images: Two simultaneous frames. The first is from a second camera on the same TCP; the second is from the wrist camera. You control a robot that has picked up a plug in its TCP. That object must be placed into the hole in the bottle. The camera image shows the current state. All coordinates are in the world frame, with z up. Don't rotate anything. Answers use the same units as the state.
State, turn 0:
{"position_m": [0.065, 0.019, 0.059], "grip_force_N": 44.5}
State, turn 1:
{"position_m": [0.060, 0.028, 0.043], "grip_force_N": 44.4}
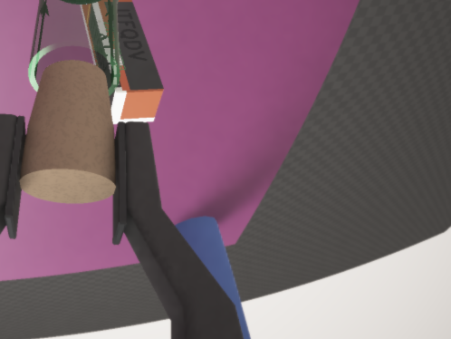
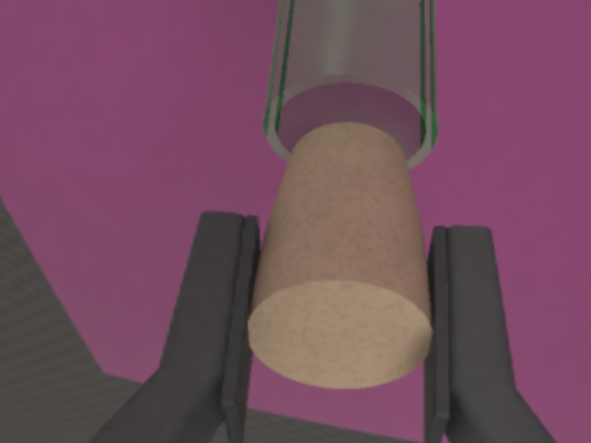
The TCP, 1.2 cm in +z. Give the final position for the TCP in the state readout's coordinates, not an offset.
[0.060, 0.028, 0.055]
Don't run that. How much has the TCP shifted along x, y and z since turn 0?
[-0.005, 0.009, -0.016]
